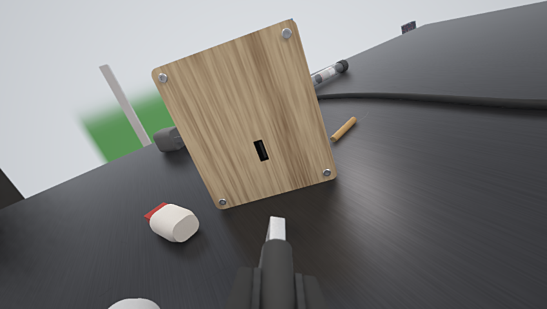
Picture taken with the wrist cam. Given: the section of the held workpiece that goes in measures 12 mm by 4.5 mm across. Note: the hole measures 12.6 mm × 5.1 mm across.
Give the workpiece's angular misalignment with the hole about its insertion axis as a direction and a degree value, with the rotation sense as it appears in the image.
clockwise 28 deg
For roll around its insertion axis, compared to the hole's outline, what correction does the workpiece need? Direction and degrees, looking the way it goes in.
Counterclockwise 28°
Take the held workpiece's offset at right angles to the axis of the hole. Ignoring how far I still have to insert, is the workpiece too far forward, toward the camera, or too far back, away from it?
It's too far forward.
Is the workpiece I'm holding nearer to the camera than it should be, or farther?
It's nearer than it should be.
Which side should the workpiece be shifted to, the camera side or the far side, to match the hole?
The far side, 2.9 mm.
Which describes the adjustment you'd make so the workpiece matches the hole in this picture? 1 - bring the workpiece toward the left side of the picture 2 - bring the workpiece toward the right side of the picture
1
